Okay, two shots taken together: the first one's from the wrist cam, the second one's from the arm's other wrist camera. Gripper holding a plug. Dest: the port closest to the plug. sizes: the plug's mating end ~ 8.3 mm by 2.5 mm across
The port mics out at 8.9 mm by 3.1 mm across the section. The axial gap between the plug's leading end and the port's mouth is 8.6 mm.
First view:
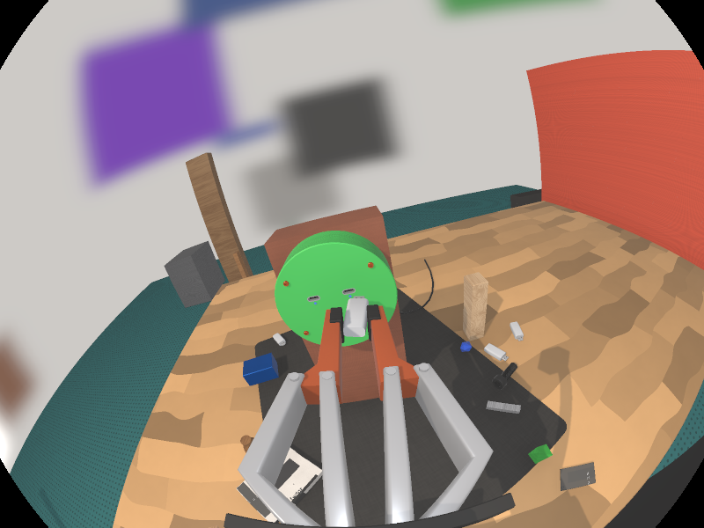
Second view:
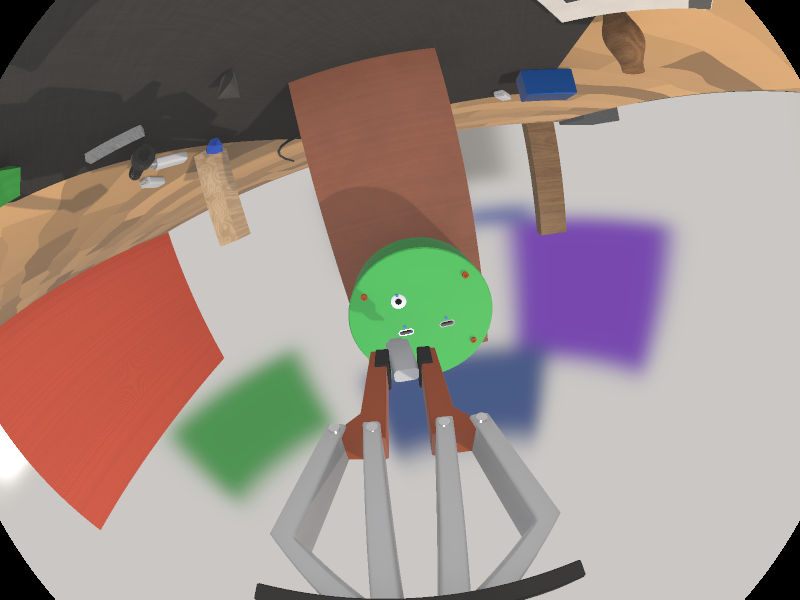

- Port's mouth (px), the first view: (348, 291)
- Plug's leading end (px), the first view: (359, 297)
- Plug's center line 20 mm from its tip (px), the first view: (356, 314)
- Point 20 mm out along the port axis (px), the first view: (349, 306)
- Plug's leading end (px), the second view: (395, 339)
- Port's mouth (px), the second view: (406, 332)
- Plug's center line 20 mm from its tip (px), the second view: (401, 356)
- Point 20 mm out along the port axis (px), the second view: (408, 349)
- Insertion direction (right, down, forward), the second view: [-0.03, -0.41, 0.91]
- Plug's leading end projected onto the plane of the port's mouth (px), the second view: (395, 332)
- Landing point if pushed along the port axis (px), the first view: (358, 291)
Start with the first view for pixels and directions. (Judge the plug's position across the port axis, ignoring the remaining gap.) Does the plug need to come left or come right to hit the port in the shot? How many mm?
Left, 7.3 mm
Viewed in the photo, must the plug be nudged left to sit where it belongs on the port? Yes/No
Yes
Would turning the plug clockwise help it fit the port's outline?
No.
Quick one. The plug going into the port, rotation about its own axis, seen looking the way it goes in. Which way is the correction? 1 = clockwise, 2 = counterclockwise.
2
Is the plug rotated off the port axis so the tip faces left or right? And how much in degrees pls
8 deg right
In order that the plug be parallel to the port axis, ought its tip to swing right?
No
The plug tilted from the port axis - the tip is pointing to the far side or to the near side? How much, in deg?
1 deg to the near side
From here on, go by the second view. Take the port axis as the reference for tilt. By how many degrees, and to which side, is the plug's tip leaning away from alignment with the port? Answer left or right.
8 degrees, left
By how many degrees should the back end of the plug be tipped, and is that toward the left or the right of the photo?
8°, toward the left.
